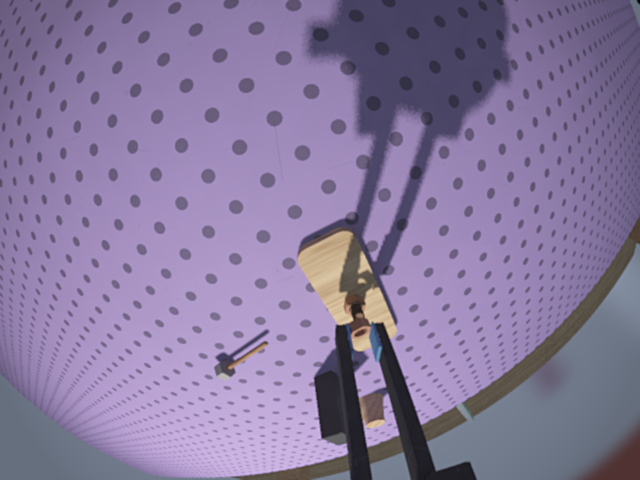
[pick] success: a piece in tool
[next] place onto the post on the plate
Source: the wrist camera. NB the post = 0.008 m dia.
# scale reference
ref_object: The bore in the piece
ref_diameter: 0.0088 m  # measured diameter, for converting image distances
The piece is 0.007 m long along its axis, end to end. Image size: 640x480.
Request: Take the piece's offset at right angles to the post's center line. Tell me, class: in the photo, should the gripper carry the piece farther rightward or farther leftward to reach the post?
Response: It should carry it farther rightward.
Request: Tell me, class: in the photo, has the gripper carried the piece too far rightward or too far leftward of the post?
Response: It has carried it too far leftward.
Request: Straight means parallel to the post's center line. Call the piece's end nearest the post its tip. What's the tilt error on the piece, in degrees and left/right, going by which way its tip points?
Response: 7° left
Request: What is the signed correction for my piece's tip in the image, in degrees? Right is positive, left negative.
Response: 7°
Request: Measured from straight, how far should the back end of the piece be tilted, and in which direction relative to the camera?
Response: 17°, toward the camera
